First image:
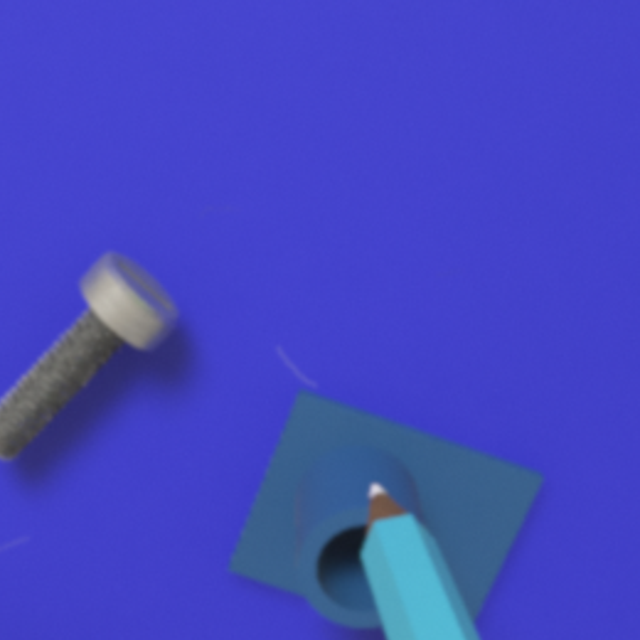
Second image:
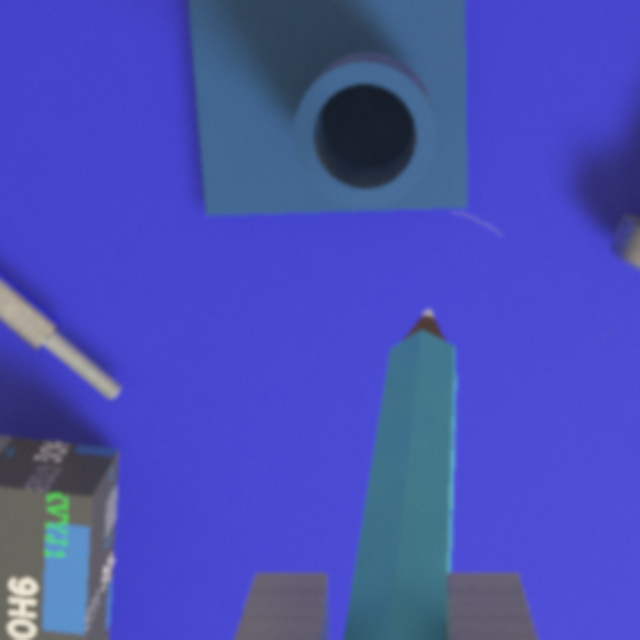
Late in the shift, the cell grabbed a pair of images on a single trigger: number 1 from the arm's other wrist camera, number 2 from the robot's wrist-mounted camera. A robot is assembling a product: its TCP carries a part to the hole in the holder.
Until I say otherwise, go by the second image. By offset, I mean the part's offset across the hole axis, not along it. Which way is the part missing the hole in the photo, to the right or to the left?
It's missing it to the right.

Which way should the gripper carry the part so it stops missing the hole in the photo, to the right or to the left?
It should carry it to the left.

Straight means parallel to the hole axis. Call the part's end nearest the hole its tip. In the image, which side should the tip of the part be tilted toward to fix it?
Left

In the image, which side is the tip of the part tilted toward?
Right

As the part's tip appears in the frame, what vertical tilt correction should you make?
Tip tilted down

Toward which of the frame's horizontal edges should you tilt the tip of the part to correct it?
Toward the bottom edge

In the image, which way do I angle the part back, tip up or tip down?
Tip down

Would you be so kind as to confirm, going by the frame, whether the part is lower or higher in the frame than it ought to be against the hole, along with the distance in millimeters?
Lower, 25 mm

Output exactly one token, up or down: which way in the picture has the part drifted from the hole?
down
